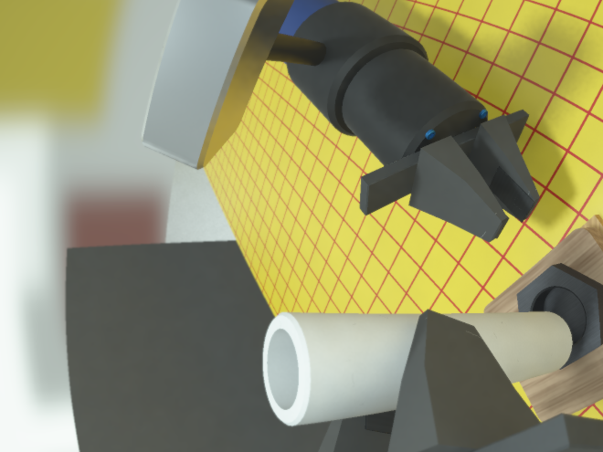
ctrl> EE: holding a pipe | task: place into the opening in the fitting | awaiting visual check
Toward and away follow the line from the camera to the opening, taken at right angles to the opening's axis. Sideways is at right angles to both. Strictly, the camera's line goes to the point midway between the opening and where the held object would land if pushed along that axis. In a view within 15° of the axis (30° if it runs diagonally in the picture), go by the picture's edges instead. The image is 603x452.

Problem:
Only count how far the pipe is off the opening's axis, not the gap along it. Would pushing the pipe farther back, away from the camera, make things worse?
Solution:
Yes
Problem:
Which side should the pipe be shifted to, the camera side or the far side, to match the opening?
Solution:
The camera side, 5 mm.
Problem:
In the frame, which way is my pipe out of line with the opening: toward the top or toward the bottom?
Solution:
bottom
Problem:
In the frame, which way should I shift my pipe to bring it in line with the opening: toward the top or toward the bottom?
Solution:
top
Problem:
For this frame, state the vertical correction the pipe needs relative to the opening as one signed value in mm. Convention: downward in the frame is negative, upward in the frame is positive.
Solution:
+7 mm
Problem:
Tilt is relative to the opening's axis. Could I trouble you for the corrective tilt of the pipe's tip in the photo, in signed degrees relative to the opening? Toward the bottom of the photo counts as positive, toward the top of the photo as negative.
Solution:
-9°
